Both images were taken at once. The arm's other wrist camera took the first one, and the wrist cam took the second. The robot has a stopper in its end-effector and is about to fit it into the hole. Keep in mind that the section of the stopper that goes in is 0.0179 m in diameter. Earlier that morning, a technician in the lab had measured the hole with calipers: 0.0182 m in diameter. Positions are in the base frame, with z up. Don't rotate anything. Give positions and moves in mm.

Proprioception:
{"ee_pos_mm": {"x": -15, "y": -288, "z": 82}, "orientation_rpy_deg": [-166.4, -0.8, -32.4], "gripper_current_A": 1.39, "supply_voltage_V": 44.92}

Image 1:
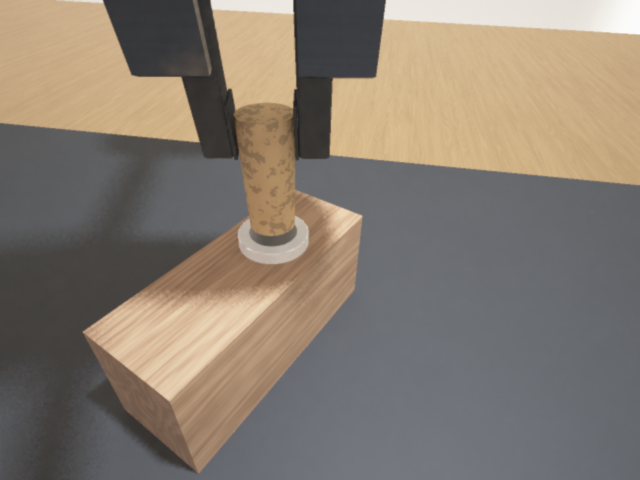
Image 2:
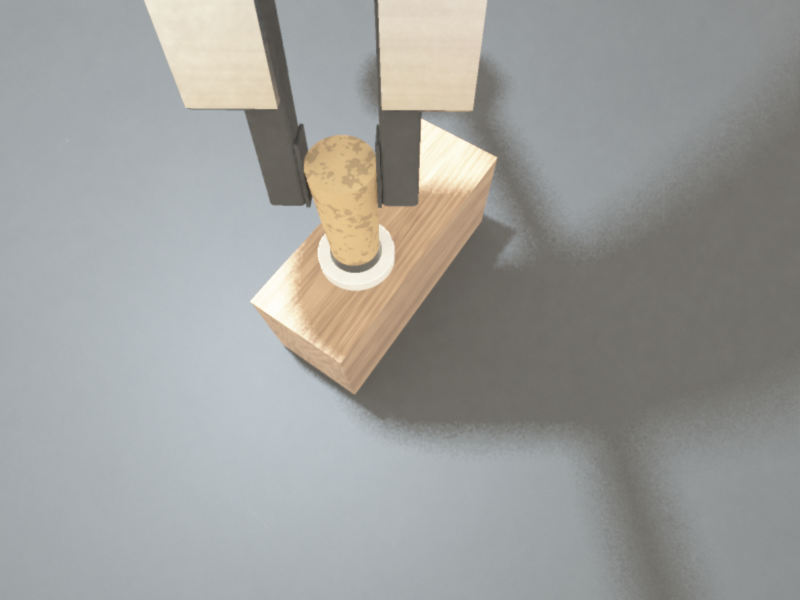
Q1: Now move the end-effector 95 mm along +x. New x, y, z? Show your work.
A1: Now at {"x": -15, "y": -288, "z": 82}
Move by {"x": 95, "y": 0, "z": 0}
x: -15 + 95 = 80
y: -288 + 0 = -288
z: 82 + 0 = 82
Final answer: {"x": 80, "y": -288, "z": 82}

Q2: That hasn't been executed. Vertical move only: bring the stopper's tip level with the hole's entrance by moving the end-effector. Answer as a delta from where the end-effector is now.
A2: {"x": 0, "y": 0, "z": -4}
